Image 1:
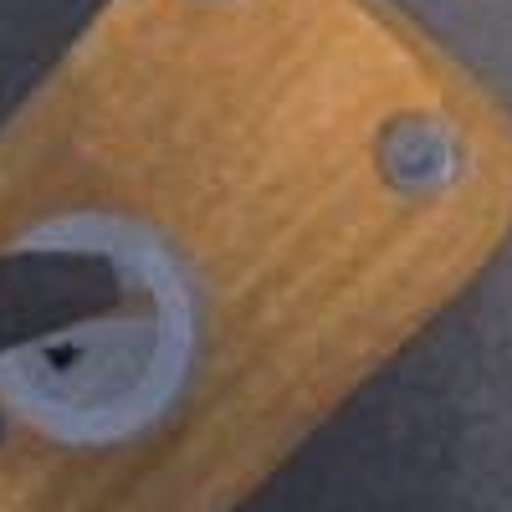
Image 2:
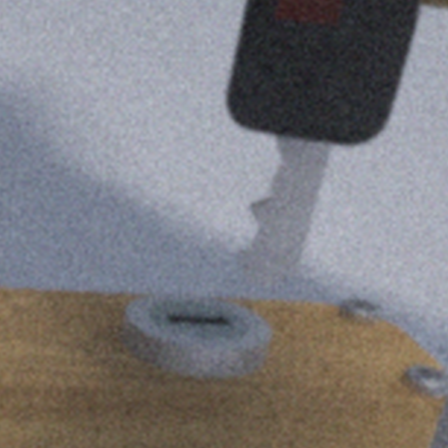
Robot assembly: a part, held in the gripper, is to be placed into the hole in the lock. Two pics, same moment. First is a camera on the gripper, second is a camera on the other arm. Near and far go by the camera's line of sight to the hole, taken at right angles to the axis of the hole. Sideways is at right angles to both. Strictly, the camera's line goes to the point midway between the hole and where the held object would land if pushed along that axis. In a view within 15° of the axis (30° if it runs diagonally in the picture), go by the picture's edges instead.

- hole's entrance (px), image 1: (82,328)
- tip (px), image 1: (126,319)
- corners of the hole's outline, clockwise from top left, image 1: (105,281), (126,305), (61,375), (40,351)
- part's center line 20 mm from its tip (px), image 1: (19,322)
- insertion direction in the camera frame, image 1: [0.51, 0.00, 0.86]
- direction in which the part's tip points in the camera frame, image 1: [0.51, 0.00, 0.86]
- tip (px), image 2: (261,283)
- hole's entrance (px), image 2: (198,320)
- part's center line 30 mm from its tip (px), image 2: (318,59)
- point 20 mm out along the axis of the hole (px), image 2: (229,184)
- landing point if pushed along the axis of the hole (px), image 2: (248,335)
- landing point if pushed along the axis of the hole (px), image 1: (161,318)
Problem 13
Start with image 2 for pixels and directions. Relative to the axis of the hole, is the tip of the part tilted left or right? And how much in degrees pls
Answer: 0°
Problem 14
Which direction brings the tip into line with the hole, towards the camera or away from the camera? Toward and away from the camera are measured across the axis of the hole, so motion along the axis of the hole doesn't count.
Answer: away
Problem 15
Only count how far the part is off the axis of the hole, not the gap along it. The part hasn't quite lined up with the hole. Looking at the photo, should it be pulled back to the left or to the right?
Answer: It should be pulled back to the left.
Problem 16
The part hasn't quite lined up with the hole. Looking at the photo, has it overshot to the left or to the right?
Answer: It has overshot to the right.
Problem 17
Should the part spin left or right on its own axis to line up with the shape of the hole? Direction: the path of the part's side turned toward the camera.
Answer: right
